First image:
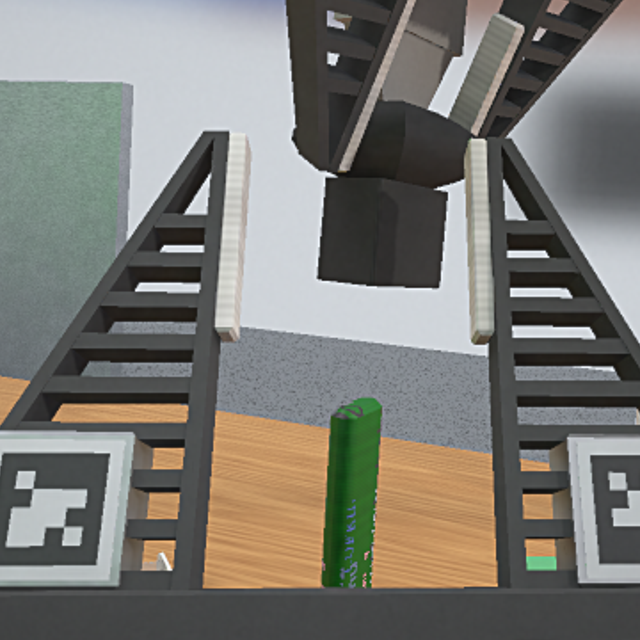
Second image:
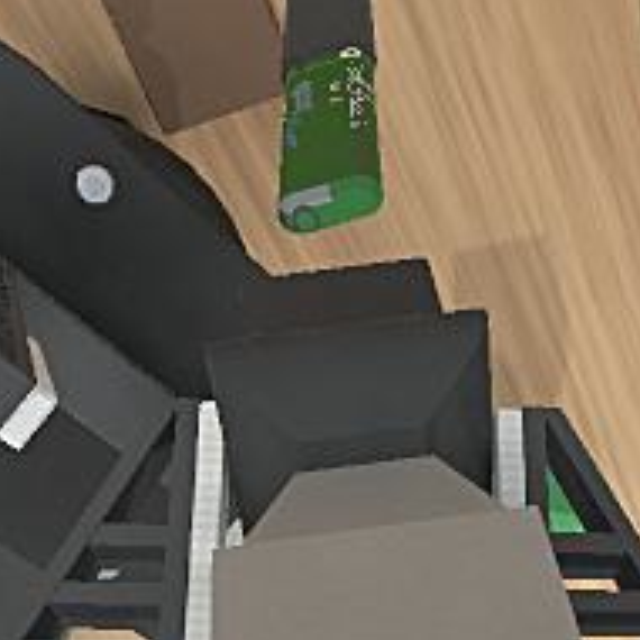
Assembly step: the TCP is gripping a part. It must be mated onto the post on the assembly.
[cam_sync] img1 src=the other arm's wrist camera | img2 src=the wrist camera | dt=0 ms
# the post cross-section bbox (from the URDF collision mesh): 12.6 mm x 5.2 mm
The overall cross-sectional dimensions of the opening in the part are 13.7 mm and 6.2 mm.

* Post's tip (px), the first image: [357, 403]
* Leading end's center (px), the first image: [380, 284]
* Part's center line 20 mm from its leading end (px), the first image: [390, 164]
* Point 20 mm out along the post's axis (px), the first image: [364, 285]
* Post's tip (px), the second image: [330, 209]
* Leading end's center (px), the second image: [341, 318]
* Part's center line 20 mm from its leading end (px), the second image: [357, 422]
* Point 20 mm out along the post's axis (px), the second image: [331, 293]
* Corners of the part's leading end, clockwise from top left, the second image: [239, 278], [428, 255], [436, 356], [258, 379]
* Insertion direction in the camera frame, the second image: [-0.06, -0.66, 0.75]
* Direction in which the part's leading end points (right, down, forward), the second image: [-0.13, -0.64, 0.76]
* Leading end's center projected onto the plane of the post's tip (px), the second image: [339, 230]
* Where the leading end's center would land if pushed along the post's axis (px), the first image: [372, 406]
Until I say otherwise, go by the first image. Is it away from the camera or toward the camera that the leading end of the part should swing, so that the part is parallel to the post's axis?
Away
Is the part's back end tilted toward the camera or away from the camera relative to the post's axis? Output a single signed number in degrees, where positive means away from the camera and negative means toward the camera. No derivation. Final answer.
3.6
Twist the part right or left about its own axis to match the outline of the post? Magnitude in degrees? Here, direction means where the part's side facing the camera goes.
Right, 10.9°
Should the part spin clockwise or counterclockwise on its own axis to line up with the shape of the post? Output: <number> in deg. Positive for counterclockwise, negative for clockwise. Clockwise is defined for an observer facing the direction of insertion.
10.9
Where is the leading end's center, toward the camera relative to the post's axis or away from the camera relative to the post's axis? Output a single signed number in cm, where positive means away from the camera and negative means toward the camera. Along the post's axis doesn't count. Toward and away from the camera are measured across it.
-0.11
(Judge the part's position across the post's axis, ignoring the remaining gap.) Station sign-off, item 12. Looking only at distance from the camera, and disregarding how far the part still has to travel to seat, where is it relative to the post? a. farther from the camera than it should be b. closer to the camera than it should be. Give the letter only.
b
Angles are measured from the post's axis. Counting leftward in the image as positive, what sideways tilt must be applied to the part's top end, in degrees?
1.6°
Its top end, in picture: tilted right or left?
right
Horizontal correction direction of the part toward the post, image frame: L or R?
L
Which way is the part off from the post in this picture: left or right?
right
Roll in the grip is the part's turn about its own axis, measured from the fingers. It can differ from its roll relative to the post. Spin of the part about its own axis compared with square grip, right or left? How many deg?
Right, 6.7°
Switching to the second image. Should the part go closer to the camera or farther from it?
Closer
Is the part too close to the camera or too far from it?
Too far
